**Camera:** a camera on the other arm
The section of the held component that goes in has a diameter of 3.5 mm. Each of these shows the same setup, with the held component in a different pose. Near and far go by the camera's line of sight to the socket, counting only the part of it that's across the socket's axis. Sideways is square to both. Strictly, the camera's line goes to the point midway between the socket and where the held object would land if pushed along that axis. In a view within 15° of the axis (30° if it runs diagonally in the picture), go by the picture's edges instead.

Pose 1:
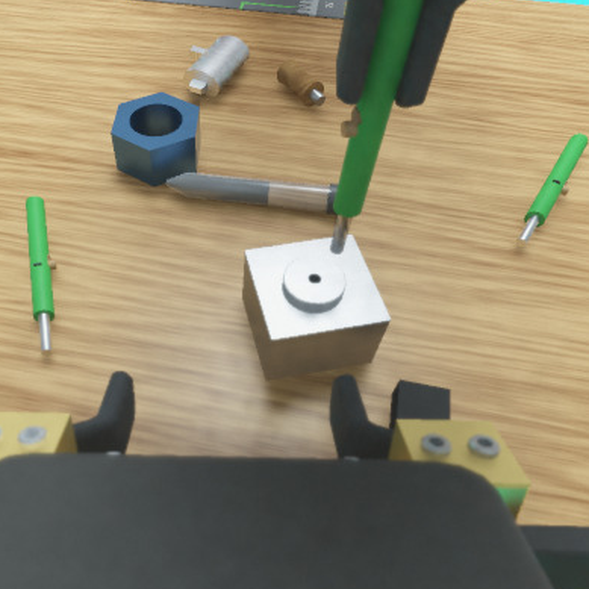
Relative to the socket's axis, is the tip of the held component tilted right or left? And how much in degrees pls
0°

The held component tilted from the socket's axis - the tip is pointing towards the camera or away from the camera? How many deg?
0°

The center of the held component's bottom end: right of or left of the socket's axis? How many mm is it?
Right, 3.8 mm

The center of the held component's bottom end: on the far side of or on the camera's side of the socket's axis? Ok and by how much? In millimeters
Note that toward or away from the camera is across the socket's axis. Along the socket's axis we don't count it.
Camera's side, 0.6 mm

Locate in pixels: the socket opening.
(314, 278)

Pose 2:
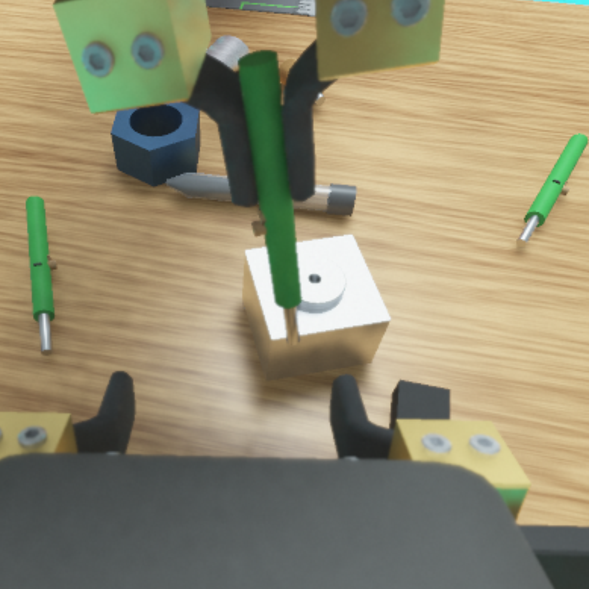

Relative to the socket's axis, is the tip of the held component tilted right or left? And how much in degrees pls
Right, 13°

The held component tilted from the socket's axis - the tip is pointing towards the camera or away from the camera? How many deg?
Towards, 7°

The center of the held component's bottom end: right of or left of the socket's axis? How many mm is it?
Left, 2.0 mm

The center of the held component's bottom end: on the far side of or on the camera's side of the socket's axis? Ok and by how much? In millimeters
Camera's side, 23.2 mm

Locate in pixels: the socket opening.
(314, 278)

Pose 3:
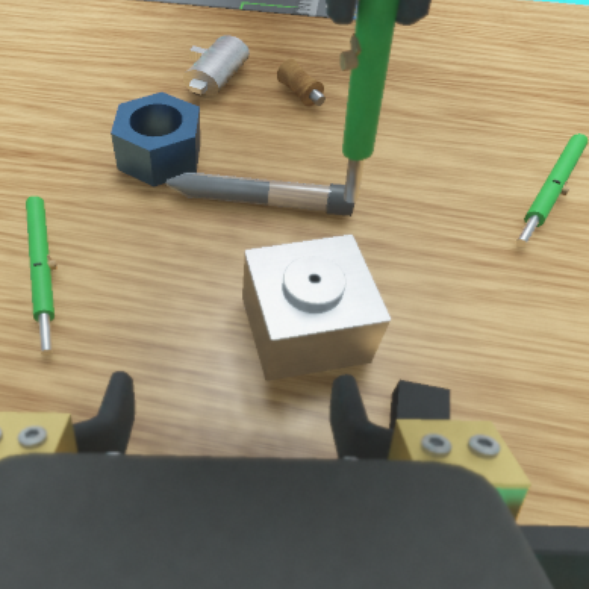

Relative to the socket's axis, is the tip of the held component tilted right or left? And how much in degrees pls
Right, 5°

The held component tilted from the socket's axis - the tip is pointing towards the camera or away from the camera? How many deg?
Away, 5°

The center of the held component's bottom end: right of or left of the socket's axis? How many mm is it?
Right, 4.1 mm

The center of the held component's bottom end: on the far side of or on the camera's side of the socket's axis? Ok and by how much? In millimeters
Far side, 3.7 mm

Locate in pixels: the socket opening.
(314, 278)

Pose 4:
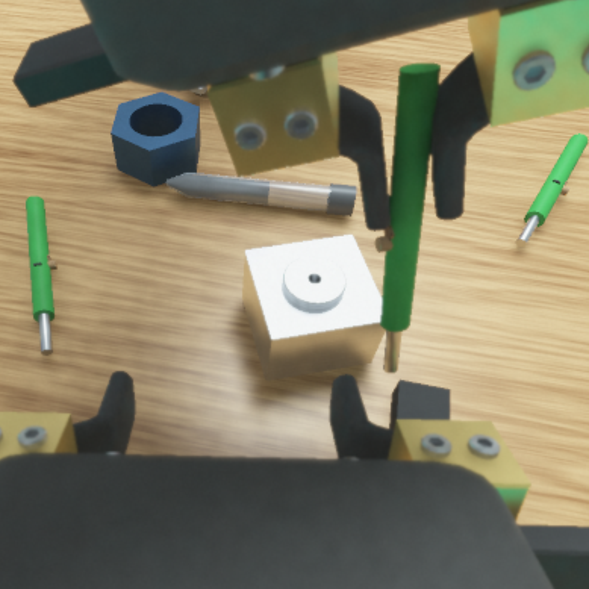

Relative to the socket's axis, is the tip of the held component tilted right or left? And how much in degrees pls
Right, 14°

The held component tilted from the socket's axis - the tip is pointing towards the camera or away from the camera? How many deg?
Towards, 14°

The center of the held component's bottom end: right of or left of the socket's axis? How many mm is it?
Right, 26.2 mm

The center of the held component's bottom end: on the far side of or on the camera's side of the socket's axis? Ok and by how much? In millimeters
Camera's side, 21.8 mm

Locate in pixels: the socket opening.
(314, 278)

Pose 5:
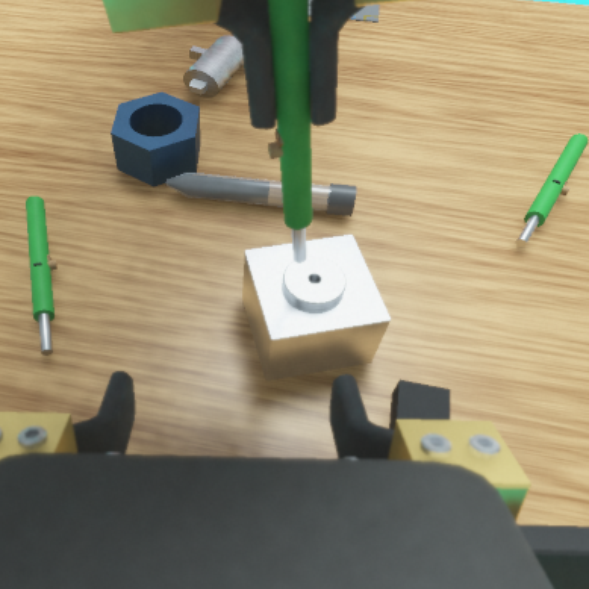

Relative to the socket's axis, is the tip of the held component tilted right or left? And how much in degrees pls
Right, 8°

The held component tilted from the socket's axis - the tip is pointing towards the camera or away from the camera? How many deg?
Away, 3°

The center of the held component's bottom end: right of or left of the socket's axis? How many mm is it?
Left, 5.1 mm

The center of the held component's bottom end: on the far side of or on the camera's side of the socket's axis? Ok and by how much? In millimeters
Camera's side, 3.0 mm

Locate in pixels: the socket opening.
(314, 278)

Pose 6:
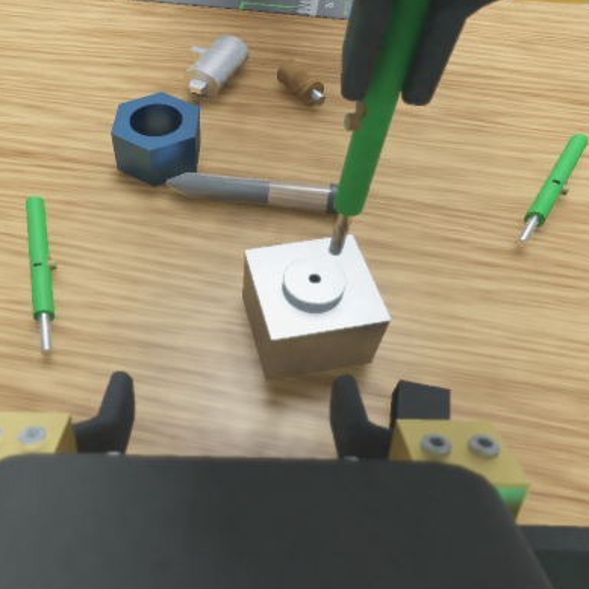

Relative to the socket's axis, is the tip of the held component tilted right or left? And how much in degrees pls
Left, 1°

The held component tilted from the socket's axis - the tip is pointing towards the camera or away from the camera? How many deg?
Towards, 2°

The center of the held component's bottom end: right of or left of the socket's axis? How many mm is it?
Right, 3.4 mm

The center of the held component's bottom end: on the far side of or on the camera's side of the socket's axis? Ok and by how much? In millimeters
Camera's side, 4.5 mm

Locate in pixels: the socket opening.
(314, 278)

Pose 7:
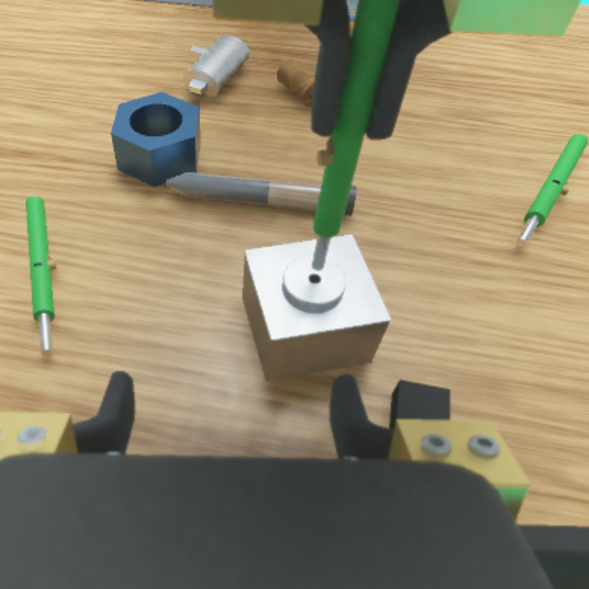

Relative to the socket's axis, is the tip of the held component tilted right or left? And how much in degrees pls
0°

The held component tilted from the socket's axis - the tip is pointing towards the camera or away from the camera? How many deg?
0°

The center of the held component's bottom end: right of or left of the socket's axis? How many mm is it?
0.0 mm

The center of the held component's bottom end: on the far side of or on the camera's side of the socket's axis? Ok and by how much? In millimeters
0.0 mm

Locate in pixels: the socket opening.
(314, 278)

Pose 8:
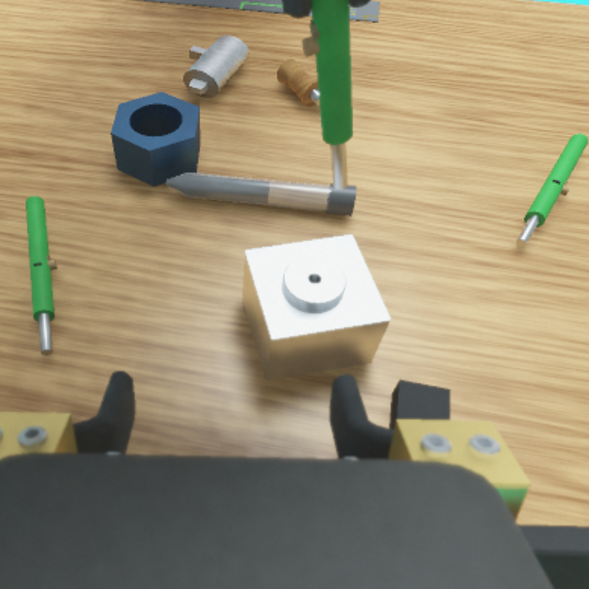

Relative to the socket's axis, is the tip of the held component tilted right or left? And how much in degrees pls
Right, 13°

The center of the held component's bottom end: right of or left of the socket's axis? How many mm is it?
Right, 0.9 mm

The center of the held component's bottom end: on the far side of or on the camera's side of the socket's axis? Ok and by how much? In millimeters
Far side, 7.3 mm

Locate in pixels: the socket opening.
(314, 278)
